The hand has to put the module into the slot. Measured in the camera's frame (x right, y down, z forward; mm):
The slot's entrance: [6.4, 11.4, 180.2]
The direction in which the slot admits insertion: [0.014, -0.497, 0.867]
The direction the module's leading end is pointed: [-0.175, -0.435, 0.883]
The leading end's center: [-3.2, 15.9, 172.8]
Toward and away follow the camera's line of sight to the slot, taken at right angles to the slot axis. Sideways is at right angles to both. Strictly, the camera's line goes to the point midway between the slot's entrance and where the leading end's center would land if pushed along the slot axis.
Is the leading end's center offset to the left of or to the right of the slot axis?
Left

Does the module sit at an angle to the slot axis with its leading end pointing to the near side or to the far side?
Far side

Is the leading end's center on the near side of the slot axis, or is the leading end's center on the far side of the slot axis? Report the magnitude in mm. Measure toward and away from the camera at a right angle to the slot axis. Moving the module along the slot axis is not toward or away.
Far side, 0.3 mm

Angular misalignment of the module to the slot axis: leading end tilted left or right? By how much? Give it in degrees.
Left, 11°
